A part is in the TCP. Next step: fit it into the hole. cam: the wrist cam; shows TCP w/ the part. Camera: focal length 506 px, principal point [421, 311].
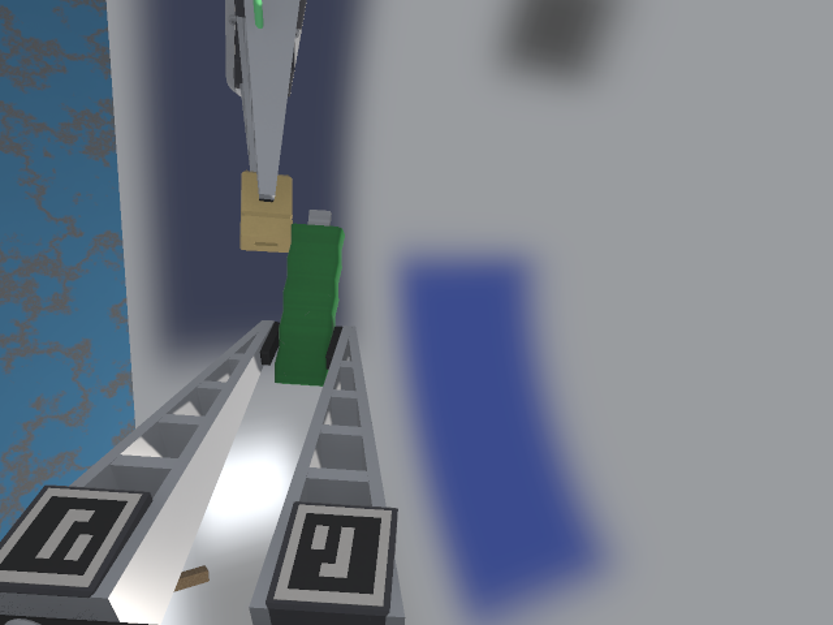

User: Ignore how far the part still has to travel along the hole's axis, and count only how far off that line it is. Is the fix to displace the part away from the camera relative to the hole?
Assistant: Yes

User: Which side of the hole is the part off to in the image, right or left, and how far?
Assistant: Right, 16 mm

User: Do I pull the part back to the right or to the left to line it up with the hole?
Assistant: left

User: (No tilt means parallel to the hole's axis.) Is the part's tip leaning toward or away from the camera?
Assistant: It's leaning toward the camera.

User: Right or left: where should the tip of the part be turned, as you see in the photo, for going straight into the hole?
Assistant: left
